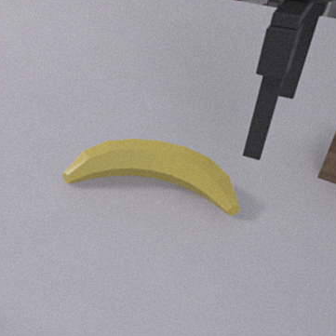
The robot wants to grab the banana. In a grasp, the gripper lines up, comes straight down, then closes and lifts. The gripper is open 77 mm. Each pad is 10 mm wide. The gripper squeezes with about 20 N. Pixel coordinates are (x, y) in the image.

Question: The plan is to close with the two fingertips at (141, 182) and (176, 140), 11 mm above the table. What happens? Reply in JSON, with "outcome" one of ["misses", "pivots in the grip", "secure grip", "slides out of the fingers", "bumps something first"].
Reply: {"outcome": "secure grip"}
